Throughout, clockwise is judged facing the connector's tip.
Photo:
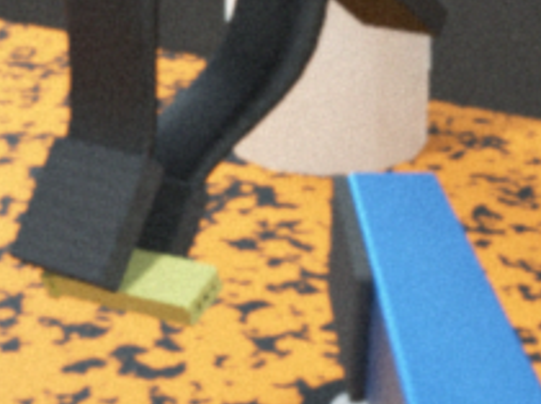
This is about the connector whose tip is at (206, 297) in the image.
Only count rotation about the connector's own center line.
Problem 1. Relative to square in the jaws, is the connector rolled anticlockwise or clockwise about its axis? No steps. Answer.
clockwise
